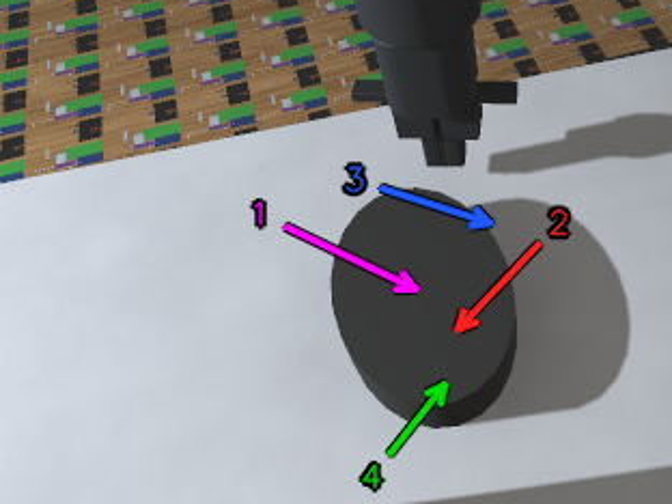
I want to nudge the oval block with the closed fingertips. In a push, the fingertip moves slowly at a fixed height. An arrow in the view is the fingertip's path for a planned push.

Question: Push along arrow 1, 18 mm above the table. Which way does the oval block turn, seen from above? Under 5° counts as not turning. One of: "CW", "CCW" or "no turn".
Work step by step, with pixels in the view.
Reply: The push goes from (286, 227) to (415, 288).
In the view, it goes mostly right.
The center of mass is at (425, 299). Projected to the push's height, it's at (423, 292).
The push's line passes through the center of mass.
Pushing right, through the center of mass, slides it with almost no turn.
Answer: no turn
